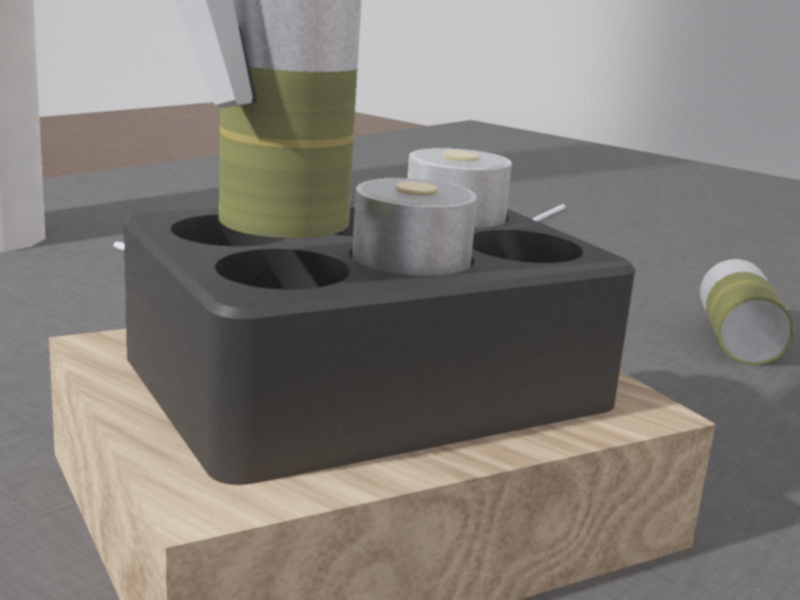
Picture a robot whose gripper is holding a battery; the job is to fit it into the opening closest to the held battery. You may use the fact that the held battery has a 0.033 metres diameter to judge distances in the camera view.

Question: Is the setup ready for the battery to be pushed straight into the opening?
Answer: Yes. It's lined up and straight, so push it straight in.
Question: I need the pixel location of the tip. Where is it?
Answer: (284, 221)
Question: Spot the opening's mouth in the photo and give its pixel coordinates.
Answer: (283, 267)
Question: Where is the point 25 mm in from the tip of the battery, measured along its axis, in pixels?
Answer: (287, 123)
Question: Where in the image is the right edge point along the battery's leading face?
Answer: (348, 224)
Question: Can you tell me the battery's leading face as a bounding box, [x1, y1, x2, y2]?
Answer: [219, 205, 348, 239]
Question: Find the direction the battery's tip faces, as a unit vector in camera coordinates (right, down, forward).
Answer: [-0.07, 0.94, 0.33]
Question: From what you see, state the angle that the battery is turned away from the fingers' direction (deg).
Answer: 19
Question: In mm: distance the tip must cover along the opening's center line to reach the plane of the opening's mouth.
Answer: 12.3 mm
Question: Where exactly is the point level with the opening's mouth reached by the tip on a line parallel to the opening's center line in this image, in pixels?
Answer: (283, 267)
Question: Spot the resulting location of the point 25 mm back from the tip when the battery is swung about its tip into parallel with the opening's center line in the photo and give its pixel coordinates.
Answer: (287, 123)
